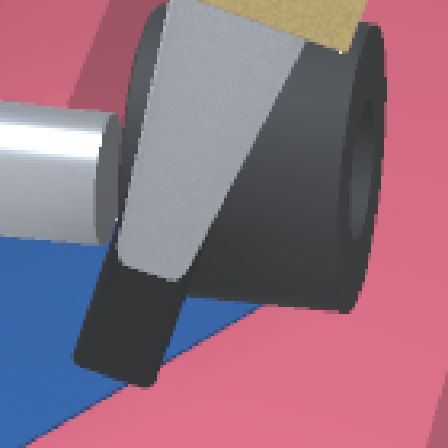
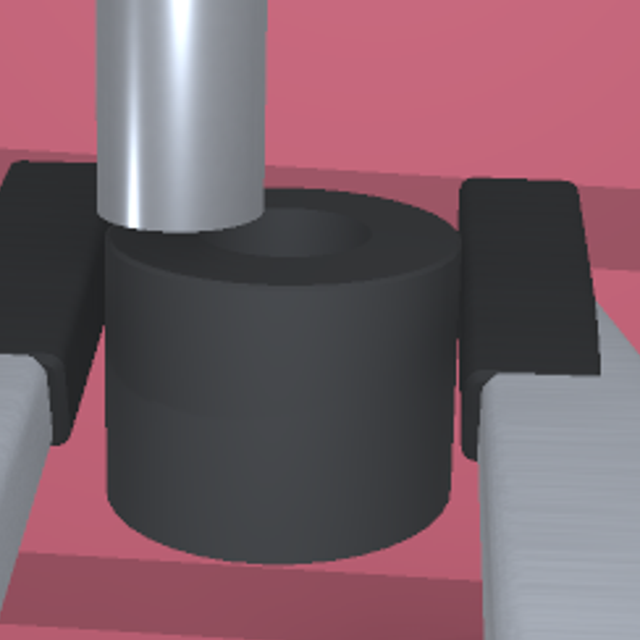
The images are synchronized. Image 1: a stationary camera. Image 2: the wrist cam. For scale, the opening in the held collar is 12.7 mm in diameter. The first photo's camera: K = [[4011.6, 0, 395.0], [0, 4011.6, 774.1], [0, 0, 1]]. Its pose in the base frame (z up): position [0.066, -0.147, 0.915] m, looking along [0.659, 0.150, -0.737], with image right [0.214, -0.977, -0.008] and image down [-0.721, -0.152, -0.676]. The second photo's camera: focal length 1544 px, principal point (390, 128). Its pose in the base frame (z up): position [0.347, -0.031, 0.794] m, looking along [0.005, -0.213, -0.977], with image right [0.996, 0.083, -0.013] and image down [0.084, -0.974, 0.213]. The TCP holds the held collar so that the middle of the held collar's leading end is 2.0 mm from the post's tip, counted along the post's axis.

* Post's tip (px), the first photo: (108, 179)
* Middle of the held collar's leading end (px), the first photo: (148, 147)
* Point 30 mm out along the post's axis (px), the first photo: (442, 213)
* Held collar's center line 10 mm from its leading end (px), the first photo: (257, 158)
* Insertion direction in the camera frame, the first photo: [-0.99, -0.12, 0.12]
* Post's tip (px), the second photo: (181, 208)
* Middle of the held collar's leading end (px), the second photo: (285, 231)
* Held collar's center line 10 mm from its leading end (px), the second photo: (282, 360)
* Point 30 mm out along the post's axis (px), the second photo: (178, 592)
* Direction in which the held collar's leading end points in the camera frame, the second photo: [0.03, -0.98, -0.21]
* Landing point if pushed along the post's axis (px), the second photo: (285, 205)
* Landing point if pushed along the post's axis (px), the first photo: (127, 145)

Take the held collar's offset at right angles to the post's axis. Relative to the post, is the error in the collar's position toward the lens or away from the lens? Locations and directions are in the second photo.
Away from the lens

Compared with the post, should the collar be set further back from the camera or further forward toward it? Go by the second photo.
Further forward

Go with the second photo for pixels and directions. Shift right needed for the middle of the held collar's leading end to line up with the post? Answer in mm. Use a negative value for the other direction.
-7.5
